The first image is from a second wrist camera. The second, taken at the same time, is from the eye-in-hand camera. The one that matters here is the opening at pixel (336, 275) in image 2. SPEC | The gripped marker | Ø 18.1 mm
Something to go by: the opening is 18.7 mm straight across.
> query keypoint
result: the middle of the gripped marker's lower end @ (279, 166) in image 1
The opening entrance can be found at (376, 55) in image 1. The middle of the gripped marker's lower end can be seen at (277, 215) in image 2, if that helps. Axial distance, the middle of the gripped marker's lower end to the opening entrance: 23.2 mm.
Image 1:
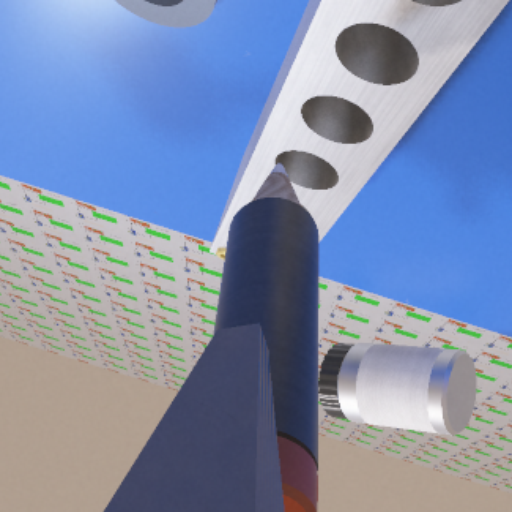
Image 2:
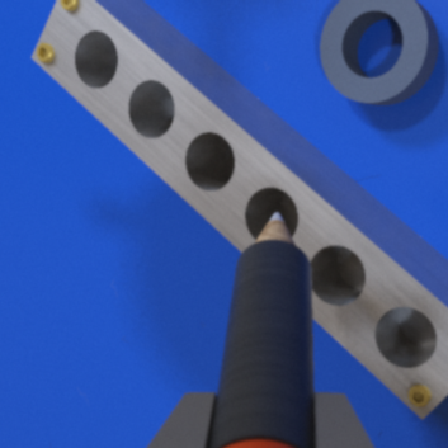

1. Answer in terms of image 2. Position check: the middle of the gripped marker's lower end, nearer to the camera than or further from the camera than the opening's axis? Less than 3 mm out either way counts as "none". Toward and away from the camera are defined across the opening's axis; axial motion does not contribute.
none

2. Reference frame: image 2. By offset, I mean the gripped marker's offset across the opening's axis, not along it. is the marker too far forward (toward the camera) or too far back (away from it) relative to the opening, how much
too far back, 1.3 mm

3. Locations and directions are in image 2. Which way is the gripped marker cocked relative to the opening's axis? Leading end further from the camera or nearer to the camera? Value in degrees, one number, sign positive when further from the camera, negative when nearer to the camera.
14.9
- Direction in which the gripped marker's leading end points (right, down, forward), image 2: [0.02, -0.57, 0.82]
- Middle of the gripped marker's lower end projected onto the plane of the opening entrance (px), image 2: (310, 208)
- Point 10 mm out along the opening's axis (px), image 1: (364, 93)
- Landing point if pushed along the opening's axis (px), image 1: (307, 83)
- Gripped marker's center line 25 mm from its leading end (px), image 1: (274, 228)
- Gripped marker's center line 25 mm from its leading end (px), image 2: (274, 264)

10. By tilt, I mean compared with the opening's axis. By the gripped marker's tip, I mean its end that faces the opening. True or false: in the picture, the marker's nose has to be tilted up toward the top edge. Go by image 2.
False

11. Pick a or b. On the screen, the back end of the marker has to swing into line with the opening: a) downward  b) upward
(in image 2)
b
